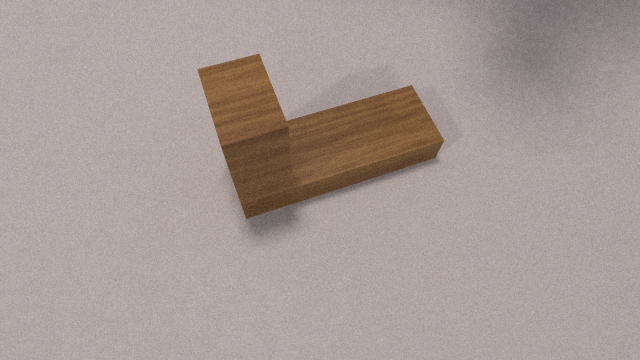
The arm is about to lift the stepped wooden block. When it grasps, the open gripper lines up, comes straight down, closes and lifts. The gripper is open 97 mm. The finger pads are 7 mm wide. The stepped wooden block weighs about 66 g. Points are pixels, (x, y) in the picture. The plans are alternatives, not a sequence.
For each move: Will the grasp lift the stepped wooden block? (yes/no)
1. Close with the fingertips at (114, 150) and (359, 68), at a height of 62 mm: yes
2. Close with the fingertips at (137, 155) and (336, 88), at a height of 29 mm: yes
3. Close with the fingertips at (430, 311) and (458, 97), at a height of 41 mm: no
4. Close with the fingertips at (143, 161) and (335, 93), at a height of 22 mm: yes
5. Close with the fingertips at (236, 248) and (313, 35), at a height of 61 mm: no
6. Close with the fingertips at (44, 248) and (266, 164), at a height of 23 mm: no
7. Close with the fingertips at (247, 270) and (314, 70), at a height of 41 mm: no
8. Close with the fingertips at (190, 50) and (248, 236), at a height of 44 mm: yes
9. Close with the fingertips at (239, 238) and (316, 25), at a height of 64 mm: no
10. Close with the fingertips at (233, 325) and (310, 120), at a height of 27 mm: no
